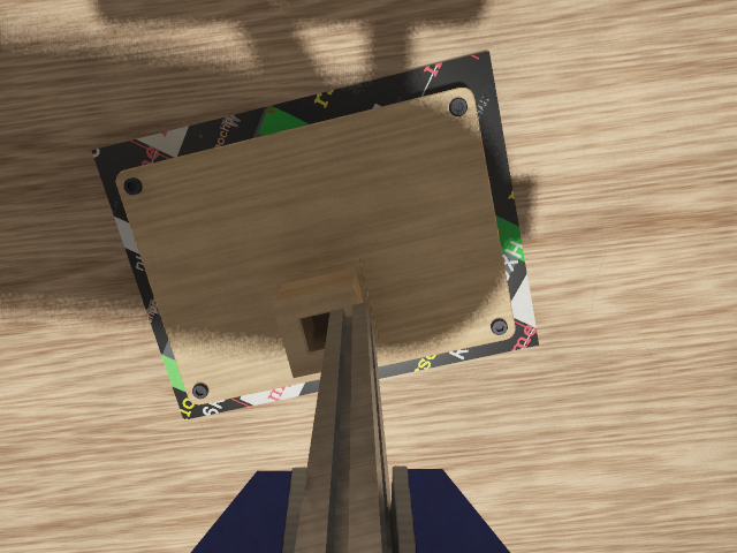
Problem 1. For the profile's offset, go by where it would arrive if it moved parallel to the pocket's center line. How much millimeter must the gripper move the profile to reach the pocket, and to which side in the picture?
8.0 mm to the left
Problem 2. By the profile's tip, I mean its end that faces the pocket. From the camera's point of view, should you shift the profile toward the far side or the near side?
The far side
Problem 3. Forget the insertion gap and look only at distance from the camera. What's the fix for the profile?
Move it away from the camera.
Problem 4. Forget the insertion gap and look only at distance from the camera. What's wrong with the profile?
Too close to the camera.
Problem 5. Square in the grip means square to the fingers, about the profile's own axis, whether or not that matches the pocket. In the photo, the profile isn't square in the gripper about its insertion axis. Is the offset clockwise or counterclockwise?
Counterclockwise
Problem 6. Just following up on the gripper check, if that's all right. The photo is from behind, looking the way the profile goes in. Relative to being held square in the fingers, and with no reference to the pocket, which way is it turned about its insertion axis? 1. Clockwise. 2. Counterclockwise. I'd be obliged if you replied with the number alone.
2
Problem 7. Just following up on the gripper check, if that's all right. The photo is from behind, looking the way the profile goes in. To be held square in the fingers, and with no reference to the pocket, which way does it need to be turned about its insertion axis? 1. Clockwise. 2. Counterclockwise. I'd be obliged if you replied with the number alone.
1
